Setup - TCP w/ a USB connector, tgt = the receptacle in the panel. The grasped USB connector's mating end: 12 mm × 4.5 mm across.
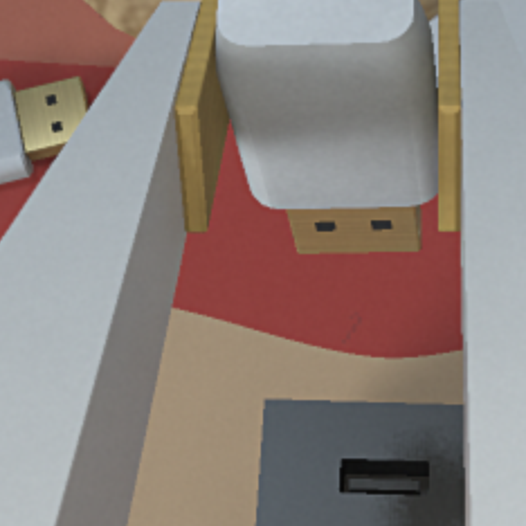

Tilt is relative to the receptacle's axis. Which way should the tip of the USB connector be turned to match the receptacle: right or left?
Left
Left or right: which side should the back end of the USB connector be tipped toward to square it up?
Right
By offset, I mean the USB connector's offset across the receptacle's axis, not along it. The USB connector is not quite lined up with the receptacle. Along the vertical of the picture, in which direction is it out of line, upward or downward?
Upward
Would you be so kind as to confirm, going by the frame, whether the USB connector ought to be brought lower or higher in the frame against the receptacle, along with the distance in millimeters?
Lower, 9.8 mm
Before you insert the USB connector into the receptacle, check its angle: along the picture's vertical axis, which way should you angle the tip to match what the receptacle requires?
Up
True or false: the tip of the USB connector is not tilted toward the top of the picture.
True
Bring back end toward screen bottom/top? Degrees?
Toward screen bottom, 10.2°
